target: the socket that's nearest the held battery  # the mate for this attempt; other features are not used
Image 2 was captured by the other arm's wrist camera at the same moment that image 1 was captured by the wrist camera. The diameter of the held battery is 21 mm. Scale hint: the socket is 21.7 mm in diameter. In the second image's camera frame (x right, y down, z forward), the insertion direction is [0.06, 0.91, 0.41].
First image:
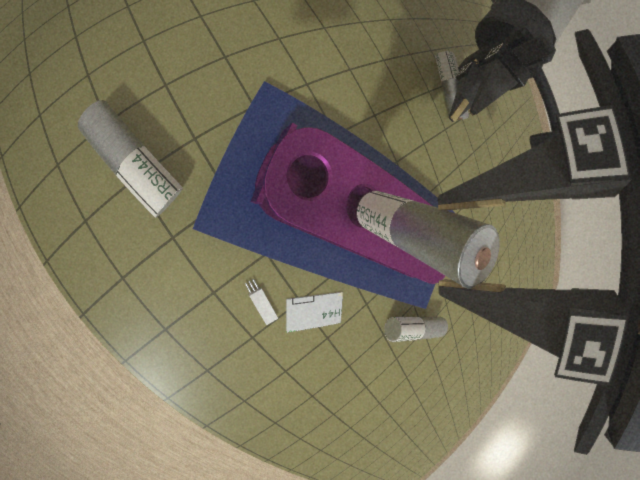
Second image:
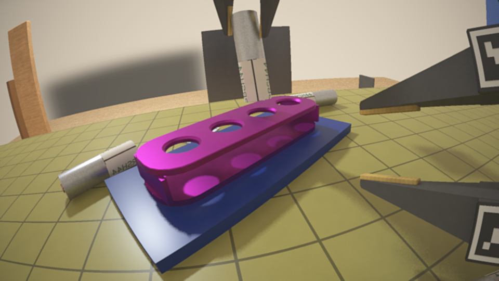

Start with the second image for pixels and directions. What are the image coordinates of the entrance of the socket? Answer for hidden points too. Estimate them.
(261, 111)
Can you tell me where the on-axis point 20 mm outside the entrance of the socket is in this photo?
(260, 86)
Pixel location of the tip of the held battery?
(258, 100)
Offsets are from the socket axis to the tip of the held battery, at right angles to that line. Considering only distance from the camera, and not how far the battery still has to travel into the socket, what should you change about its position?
Move it closer to the camera
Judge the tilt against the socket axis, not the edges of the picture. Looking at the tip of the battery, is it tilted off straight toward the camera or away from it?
Toward
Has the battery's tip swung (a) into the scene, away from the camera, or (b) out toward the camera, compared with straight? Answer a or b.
b
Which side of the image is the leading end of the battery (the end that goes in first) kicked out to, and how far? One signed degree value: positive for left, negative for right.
-5.8°
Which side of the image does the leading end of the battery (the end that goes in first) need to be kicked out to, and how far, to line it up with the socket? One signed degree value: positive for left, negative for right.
5.8°
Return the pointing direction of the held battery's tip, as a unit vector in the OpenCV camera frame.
[0.16, 0.96, 0.22]
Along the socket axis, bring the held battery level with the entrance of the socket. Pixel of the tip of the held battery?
(258, 111)
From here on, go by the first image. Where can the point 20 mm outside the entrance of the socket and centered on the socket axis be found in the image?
(389, 206)
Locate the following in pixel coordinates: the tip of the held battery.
(374, 210)
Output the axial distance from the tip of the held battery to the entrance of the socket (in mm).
9 mm
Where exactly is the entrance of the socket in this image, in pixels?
(365, 205)
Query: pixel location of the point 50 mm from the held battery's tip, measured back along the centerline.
(440, 238)
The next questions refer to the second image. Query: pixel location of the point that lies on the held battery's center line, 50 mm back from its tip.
(247, 37)
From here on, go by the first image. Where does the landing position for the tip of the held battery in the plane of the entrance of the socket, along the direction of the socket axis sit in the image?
(364, 210)
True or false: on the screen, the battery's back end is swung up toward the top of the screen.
False
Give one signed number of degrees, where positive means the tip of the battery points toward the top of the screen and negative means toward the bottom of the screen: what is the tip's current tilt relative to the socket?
9.3
